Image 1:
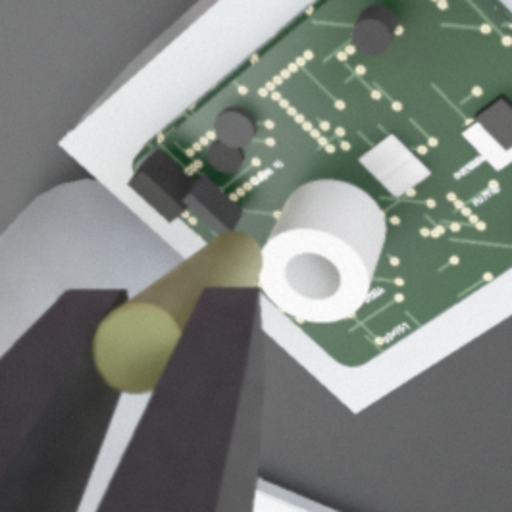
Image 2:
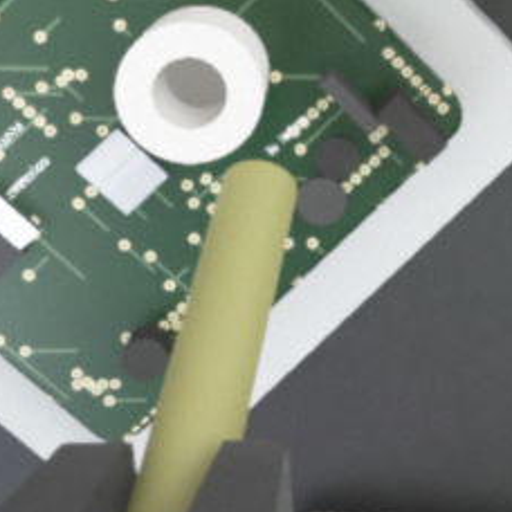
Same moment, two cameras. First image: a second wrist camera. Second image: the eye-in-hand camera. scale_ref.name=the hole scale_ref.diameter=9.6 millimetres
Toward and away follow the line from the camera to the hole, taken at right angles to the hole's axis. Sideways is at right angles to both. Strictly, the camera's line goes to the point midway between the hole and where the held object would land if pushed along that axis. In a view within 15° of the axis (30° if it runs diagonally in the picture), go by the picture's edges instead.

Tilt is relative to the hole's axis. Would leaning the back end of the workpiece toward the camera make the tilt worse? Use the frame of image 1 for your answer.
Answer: Yes
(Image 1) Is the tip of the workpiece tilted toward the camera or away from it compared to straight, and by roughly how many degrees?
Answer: Away from the camera, 30°
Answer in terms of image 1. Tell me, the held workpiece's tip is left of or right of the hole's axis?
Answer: left
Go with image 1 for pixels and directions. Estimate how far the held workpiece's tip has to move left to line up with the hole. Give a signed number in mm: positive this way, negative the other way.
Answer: -12
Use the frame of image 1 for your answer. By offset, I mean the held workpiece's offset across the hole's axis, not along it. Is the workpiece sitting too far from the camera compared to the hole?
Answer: No
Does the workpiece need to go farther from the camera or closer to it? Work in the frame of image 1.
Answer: Farther from the camera, by 5 mm.
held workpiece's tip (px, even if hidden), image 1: [234, 261]
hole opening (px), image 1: [312, 276]
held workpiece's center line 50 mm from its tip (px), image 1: [145, 341]
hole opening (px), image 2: [189, 93]
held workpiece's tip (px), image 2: [260, 184]
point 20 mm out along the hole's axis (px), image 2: [168, 131]
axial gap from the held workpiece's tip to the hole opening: 10 mm
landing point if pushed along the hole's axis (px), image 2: [265, 163]
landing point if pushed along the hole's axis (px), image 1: [254, 222]
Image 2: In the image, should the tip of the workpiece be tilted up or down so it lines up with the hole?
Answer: down
